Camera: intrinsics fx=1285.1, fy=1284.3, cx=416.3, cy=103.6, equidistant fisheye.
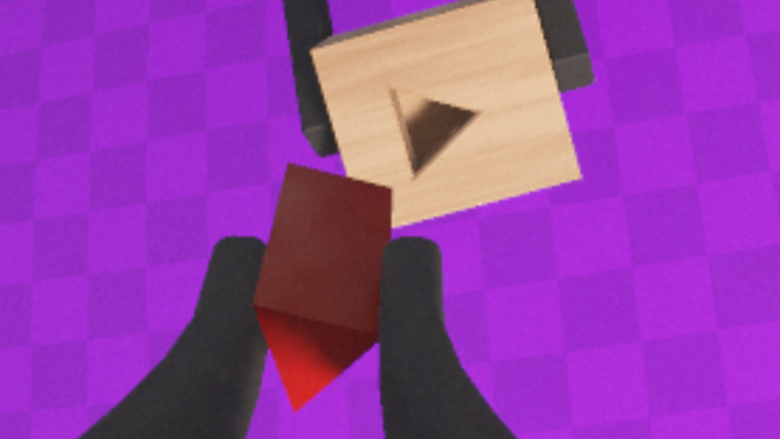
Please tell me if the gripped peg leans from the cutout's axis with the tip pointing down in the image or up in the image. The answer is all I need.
Up
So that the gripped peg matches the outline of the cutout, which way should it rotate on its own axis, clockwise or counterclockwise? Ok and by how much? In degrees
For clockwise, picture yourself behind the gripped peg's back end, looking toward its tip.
Counterclockwise, 1°
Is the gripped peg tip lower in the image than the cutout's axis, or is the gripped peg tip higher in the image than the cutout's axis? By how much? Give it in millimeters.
Lower, 3.5 mm
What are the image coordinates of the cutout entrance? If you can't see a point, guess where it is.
(426, 126)
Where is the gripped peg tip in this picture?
(333, 202)
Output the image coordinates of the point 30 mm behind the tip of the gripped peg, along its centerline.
(316, 316)
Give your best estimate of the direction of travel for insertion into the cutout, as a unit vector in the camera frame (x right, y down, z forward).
[0.07, -0.14, 0.99]
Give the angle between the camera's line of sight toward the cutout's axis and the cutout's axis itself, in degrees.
10°
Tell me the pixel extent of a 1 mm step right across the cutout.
6.1
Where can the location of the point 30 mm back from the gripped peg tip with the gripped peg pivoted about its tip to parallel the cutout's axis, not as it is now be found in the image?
(297, 260)
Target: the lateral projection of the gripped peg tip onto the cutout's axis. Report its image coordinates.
(406, 177)
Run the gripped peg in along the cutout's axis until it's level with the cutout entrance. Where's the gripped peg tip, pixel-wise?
(367, 146)
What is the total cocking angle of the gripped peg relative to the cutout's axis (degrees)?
13°
